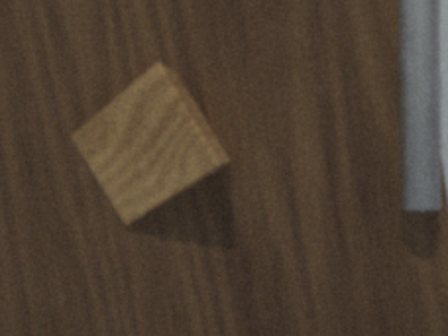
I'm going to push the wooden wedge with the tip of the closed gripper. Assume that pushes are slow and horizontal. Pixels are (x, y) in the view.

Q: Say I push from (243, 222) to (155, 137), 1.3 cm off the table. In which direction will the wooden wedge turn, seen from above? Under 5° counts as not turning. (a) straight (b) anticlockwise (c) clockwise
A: a
